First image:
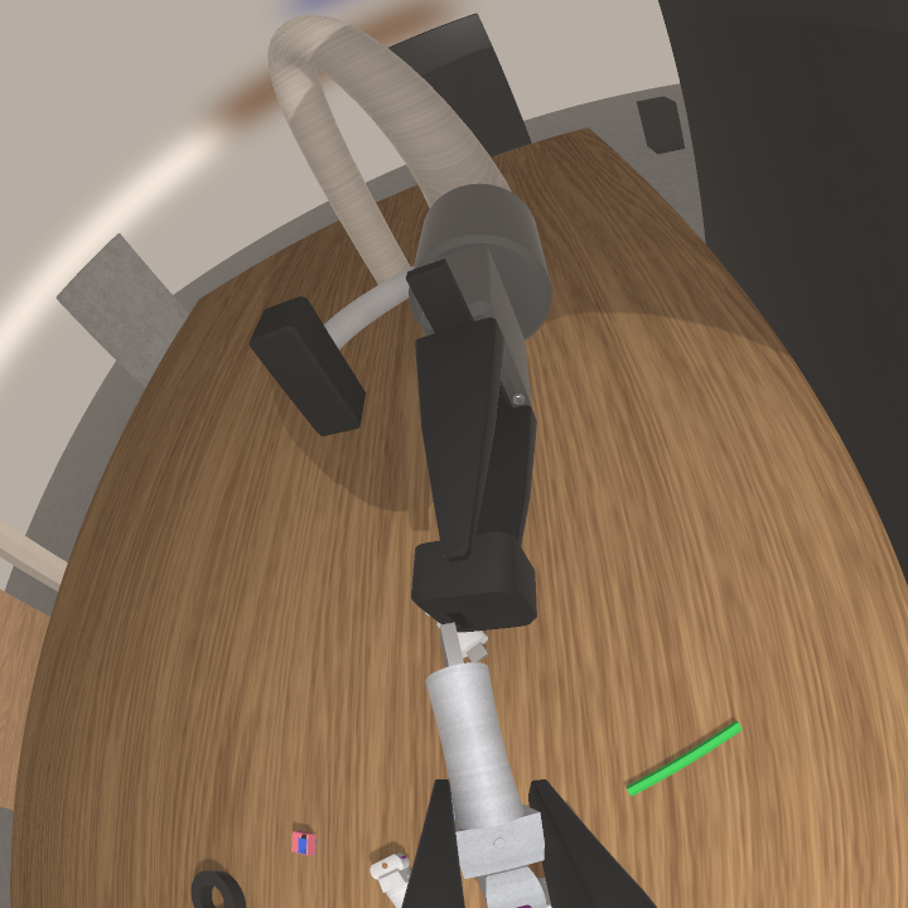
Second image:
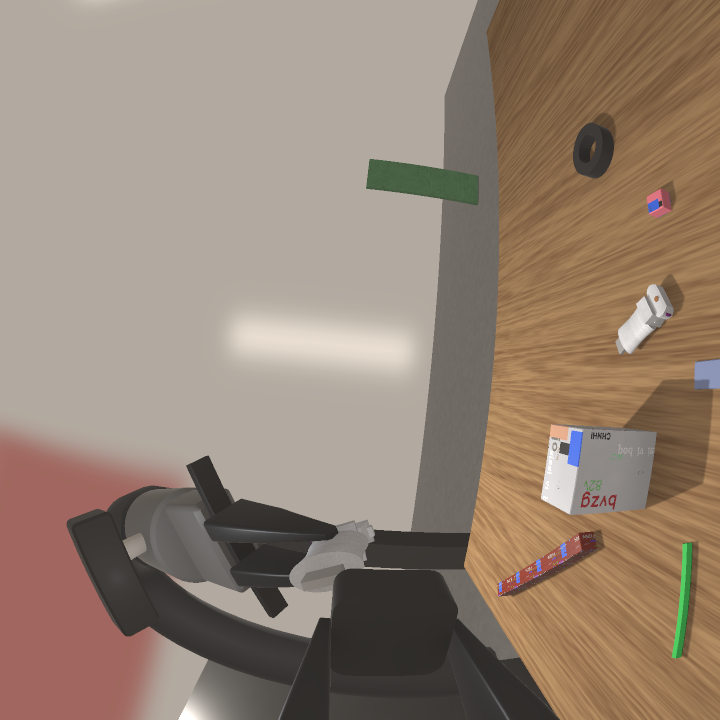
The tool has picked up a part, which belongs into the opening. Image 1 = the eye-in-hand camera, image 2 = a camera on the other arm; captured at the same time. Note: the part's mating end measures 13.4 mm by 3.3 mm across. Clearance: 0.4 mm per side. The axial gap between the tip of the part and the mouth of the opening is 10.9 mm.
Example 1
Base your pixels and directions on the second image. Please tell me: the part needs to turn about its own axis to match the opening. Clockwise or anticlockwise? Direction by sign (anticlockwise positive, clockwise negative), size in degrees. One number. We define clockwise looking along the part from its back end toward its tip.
23
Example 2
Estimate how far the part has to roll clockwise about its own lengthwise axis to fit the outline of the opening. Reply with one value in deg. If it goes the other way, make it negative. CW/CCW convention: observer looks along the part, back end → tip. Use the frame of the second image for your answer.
-23
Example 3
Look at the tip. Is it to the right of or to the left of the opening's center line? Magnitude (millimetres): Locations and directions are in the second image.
24.3 mm left
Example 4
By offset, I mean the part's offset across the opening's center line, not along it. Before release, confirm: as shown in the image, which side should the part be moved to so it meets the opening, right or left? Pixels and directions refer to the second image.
Right
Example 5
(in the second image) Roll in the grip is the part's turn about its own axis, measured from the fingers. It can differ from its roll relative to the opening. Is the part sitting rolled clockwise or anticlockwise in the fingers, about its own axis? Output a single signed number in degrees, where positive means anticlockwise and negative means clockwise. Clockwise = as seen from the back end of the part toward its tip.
4
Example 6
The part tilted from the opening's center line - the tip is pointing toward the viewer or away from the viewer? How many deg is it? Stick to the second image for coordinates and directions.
13° toward
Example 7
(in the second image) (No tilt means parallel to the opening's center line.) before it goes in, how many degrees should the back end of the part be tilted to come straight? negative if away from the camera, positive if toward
+13°
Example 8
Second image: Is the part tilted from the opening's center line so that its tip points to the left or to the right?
Left
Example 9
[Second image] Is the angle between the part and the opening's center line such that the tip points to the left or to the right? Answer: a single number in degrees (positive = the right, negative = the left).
-5
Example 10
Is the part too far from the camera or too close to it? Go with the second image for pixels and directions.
Too far from the camera, by 1.9 mm.
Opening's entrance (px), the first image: (462, 621)
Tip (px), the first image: (447, 631)
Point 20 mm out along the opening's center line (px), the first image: (460, 689)
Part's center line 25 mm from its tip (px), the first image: (470, 736)
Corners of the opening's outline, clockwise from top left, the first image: (445, 614), (459, 612), (477, 628), (464, 629)
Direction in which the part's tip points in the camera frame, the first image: [-0.21, -0.80, 0.57]
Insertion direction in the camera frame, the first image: [0.04, -0.79, 0.61]
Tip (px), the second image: (320, 583)
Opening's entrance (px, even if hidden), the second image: (403, 591)
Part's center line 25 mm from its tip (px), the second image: (331, 560)
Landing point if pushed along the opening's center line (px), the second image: (319, 603)
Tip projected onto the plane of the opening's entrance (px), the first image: (449, 588)
